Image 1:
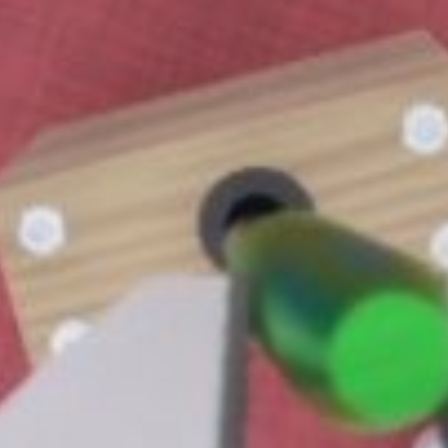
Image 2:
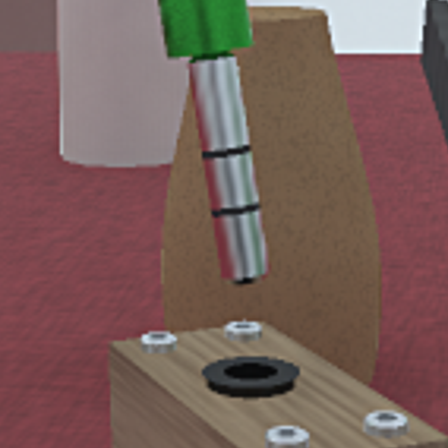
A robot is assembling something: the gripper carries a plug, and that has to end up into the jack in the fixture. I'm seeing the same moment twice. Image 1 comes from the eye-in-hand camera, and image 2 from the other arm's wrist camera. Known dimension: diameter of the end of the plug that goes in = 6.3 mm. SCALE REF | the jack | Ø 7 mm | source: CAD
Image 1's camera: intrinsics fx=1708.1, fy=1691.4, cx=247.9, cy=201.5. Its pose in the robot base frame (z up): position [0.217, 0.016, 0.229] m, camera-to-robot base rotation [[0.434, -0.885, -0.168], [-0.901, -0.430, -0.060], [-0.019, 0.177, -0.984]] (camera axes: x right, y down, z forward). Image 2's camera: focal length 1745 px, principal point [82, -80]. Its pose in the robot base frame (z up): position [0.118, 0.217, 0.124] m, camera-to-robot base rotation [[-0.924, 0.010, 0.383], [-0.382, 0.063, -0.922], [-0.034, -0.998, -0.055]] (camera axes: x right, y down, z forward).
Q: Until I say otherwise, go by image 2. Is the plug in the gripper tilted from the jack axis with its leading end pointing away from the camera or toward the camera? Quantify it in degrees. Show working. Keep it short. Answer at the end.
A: If it were straight, the plug would be seen about 75° from end-on
It's seen about 81° from end-on
Its rear end leans 81 - 75 = 6° away from the camera, so its leading end points toward the camera
Answer: Toward, 6°

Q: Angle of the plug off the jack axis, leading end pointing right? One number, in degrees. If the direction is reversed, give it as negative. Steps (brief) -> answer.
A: Leading end at [247, 281]
30 mm back along its center line: [210, 52]
If it were straight, that would be at [240, 51]
The difference has a component of 30.1 px left
At about 7.74 px/mm, that's 30.1 / 7.74 = 3.9 mm
Its rear end leans asin(3.9 / 30) = 7° that way, so its leading end points right
Answer: 7
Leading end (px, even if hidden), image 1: [255, 246]
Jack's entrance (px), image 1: [257, 225]
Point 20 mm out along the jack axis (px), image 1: [254, 265]
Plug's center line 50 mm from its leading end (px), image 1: [335, 311]
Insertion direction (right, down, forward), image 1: [0.02, -0.18, 0.98]
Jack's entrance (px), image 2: [250, 371]
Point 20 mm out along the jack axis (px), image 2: [246, 219]
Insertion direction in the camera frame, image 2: [0.03, 1.00, 0.05]
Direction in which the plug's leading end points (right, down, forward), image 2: [0.15, 0.99, -0.07]
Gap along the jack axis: 11.9 mm
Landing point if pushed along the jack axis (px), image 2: [249, 371]
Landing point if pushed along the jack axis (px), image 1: [257, 224]

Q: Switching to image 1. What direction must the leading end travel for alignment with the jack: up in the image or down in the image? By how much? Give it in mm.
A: Down, 0.1 mm
